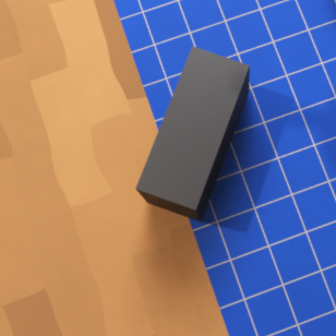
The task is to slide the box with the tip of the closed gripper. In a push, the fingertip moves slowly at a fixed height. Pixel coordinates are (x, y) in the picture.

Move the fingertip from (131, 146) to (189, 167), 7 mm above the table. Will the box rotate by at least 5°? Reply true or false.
true

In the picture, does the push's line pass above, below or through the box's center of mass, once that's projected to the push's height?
Below it

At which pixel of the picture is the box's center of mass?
(196, 136)

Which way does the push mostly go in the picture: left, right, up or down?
right
